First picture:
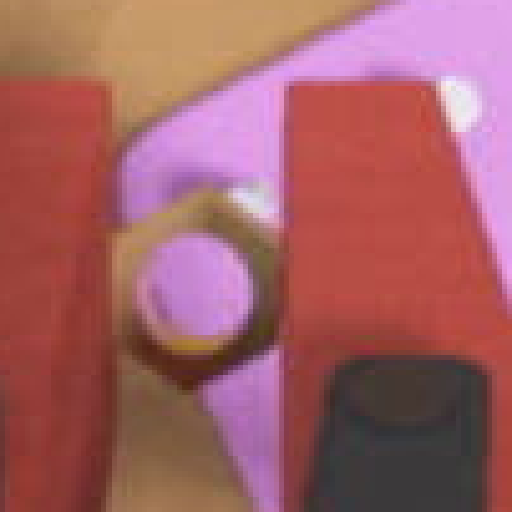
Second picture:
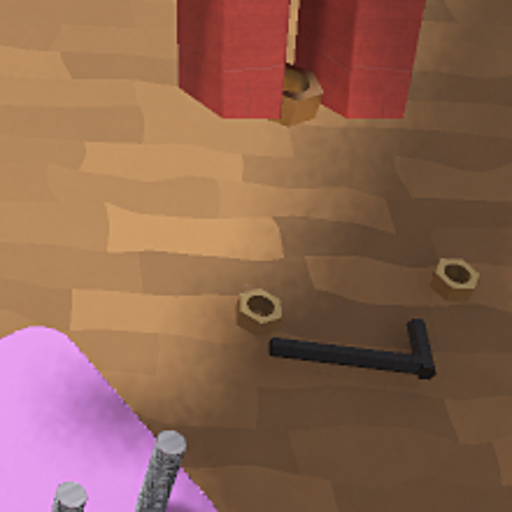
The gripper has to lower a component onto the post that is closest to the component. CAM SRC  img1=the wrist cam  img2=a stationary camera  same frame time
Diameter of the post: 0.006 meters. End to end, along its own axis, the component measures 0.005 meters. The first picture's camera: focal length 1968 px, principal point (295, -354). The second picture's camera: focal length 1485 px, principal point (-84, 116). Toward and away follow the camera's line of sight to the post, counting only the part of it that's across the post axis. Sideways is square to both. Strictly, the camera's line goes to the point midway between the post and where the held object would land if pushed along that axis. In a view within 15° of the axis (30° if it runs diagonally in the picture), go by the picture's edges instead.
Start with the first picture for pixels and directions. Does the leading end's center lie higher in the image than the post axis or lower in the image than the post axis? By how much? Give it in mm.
Lower, 0.1 mm
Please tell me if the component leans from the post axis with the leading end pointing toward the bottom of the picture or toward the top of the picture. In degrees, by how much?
Up, 6°
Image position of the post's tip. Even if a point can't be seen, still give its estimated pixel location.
(242, 216)
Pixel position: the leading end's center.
(204, 278)
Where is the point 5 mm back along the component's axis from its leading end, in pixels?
(194, 293)
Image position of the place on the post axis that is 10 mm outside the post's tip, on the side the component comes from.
(239, 220)
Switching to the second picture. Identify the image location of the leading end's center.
(279, 107)
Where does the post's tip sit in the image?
(171, 441)
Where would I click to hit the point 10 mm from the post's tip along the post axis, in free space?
(181, 410)
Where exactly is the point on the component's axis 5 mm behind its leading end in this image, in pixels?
(288, 80)
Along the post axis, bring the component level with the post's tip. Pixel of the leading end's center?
(171, 441)
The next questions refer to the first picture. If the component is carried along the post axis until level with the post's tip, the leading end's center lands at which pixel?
(242, 217)
